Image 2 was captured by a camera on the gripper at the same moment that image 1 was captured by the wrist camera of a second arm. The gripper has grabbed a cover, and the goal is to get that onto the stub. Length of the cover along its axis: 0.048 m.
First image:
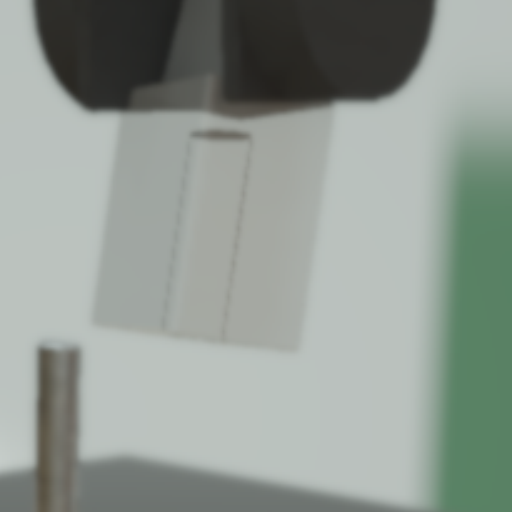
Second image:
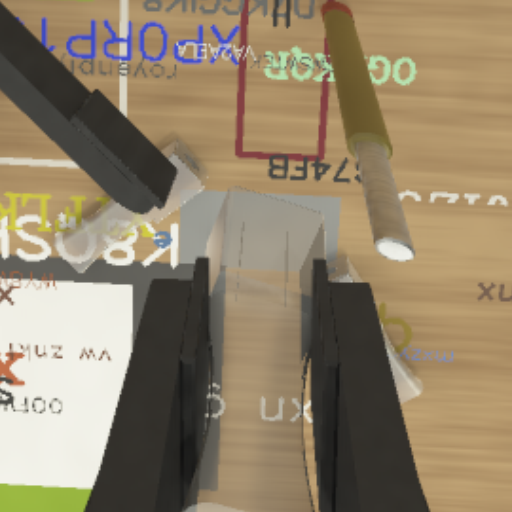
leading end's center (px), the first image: (191, 339)
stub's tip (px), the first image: (59, 341)
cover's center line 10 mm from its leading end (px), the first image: (210, 209)
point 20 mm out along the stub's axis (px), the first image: (63, 108)
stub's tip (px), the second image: (395, 251)
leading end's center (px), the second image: (264, 229)
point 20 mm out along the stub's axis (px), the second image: (415, 333)
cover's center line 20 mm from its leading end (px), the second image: (260, 329)
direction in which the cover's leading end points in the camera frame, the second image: [0.05, -0.40, 0.91]
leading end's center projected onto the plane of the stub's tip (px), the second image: (265, 223)
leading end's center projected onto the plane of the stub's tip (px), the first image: (190, 362)
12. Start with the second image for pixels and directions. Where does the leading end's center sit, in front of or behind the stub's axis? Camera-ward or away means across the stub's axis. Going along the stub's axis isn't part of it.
in front
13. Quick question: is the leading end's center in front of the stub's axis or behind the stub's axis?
in front
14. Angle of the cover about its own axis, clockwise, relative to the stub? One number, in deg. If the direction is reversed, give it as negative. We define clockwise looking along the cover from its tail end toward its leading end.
1
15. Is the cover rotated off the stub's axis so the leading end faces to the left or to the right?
right
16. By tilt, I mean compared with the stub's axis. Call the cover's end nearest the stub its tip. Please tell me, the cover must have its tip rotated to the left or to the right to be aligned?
To the left.
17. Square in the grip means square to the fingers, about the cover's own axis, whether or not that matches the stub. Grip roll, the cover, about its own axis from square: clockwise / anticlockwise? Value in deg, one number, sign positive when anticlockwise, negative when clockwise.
-19
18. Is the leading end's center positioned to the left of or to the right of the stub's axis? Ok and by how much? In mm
17.8 mm left
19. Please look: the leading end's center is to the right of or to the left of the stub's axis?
left
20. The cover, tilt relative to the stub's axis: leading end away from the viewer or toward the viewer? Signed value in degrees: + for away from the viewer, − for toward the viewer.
-8
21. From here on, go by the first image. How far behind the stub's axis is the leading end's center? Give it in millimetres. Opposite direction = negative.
-15.6
